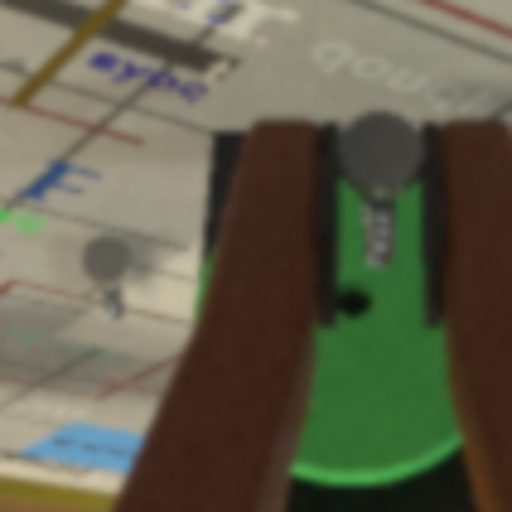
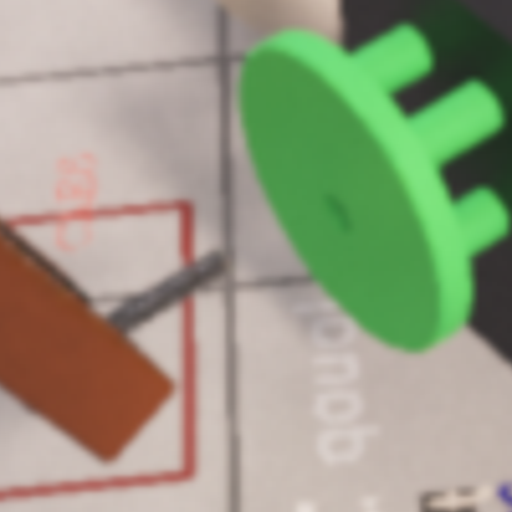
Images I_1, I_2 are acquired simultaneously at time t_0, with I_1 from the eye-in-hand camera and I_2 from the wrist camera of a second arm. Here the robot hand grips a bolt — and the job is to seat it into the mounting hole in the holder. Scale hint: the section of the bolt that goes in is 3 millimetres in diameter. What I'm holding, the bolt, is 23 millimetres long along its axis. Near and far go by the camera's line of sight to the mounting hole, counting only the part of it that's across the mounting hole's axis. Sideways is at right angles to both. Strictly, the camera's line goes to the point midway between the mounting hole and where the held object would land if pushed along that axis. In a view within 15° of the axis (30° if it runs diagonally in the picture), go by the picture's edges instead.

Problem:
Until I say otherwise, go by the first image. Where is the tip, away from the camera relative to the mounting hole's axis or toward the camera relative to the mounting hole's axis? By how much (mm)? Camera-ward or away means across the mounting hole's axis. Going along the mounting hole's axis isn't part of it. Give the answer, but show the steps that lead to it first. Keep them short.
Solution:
The first image: tip at [379, 254], mounting hole at [353, 298]
The second image: tip at [223, 260], mounting hole at [337, 214]
Let g be the gap along the axis, d the offset away from the first image's camera, and s the offset to the right in the first image
s ≈ 2.7 mm
In the first image it looks 4.1 mm out along the axis: 0.34 g + 0.94 d - 0.03 s = 4.1
In the second image it looks 11.5 mm out along the axis: 0.93 g + 0.27 d + 0.26 s = 11.5
Solving: g = 11.5 mm, d = 0.3 mm
=> Away, 0.3 mm

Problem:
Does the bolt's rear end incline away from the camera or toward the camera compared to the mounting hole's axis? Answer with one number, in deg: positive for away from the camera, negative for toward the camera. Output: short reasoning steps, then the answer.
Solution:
If it were straight, the bolt would be seen about 22° from end-on
It's seen about 22° from end-on
Its rear end leans 22 - 22 = 0°
=> 0
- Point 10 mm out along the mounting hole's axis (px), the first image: [352, 262]
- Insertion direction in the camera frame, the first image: [0.00, 0.45, 0.89]
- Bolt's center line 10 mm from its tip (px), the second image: [136, 312]
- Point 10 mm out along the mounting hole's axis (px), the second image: [253, 265]
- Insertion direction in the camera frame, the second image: [0.78, -0.39, 0.48]
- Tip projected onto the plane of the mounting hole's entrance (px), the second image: [321, 201]
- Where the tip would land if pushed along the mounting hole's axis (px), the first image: [379, 296]
